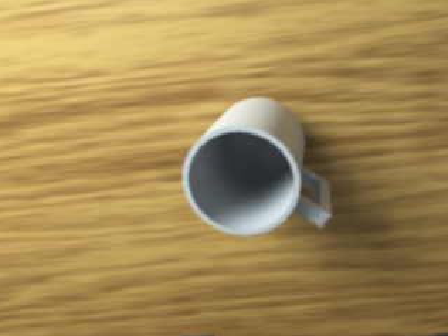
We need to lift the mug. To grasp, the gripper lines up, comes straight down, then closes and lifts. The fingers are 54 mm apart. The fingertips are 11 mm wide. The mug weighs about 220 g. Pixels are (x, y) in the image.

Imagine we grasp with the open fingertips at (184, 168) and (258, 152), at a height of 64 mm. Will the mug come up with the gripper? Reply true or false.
true
